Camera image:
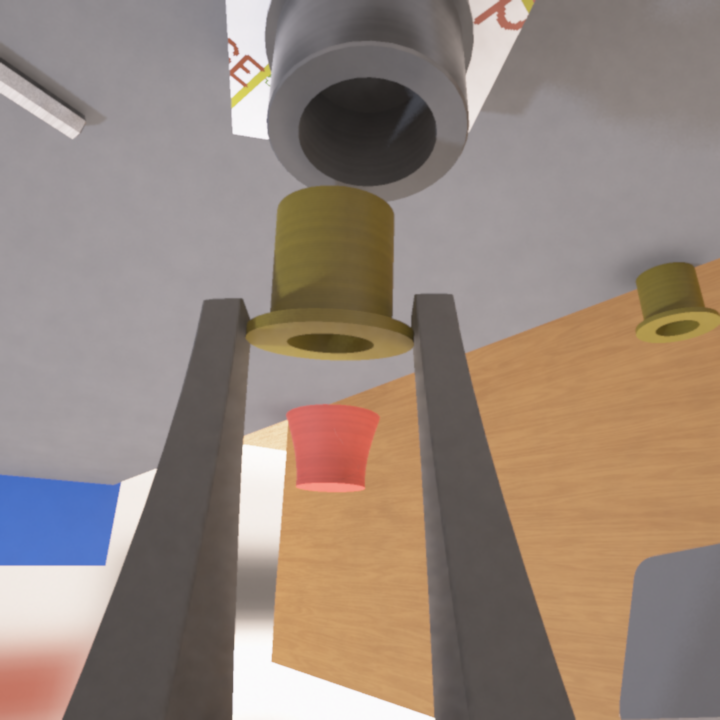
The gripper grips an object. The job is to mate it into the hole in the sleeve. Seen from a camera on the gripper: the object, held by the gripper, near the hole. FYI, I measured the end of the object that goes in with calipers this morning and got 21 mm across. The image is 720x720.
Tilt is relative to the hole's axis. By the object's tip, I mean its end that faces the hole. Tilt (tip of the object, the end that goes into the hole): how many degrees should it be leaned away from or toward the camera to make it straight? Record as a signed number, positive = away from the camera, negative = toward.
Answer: 10°
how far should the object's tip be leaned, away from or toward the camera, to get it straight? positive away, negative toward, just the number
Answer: +10°
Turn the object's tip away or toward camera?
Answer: away
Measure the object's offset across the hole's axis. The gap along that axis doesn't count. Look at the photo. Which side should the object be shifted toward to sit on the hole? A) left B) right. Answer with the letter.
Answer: B
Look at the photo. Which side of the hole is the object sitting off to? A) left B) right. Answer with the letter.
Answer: A
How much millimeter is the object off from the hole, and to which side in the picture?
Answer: 5.1 mm to the left
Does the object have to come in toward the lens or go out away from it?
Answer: in
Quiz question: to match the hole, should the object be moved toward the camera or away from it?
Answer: Toward it
